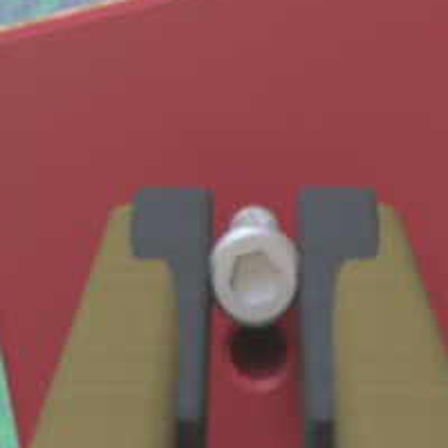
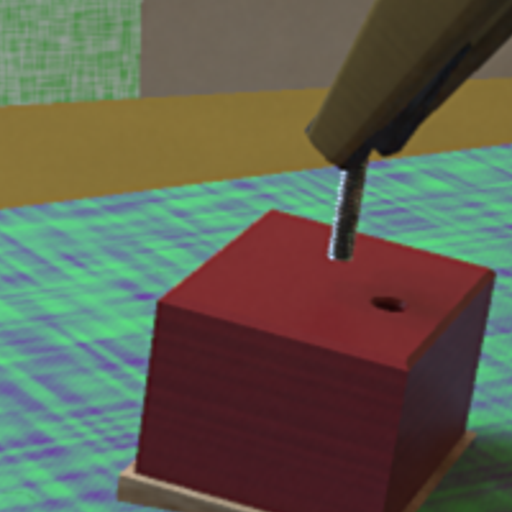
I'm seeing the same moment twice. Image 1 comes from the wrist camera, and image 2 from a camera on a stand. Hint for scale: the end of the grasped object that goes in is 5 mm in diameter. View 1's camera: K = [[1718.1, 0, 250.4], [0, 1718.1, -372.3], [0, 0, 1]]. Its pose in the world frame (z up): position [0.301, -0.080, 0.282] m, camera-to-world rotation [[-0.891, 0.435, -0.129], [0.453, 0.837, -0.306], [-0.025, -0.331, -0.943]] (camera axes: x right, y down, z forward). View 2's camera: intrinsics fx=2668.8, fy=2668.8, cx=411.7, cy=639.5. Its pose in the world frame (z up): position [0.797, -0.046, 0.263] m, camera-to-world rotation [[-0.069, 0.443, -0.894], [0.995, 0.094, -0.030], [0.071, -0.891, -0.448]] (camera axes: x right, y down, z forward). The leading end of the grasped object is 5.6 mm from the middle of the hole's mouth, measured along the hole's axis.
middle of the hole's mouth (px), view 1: (258, 351)
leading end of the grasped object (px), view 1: (254, 231)
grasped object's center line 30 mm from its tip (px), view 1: (254, 269)
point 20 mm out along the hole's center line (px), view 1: (259, 389)
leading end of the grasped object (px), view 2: (340, 257)
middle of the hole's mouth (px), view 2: (389, 304)
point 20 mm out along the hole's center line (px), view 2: (407, 206)
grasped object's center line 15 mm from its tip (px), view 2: (352, 184)
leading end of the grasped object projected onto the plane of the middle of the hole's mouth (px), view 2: (335, 284)
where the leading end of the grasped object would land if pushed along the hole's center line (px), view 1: (253, 226)
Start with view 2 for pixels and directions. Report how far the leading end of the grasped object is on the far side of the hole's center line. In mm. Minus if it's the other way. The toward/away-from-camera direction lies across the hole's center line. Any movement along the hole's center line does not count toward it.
5.4
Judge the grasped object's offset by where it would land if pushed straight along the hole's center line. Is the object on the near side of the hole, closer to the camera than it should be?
No
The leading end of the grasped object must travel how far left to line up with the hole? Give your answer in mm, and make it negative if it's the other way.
-11.0
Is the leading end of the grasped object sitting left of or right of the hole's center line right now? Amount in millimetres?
left, 11.0 mm
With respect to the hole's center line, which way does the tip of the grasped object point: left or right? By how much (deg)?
0°
